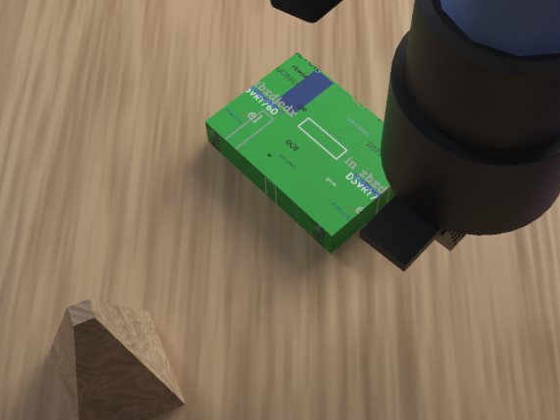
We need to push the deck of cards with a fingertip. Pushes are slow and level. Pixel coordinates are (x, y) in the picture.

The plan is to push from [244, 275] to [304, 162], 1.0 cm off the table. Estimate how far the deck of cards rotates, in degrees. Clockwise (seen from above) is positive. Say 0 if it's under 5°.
0

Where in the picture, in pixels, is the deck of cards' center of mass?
[313, 148]

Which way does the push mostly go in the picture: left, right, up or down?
up
